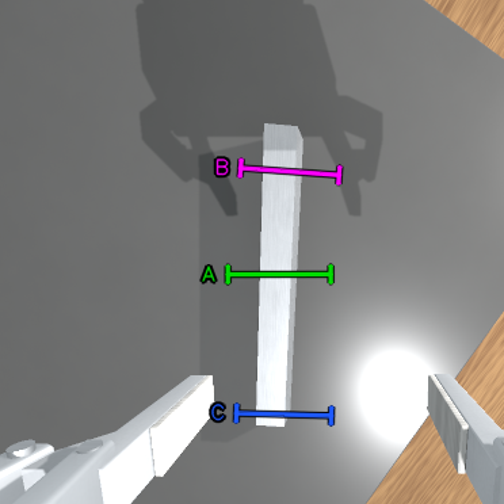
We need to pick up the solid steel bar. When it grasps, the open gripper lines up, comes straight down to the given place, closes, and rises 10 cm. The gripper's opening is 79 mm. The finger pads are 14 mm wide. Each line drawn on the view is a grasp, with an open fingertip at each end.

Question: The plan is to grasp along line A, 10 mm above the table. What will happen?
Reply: It's held firmly, and lifts cleanly.
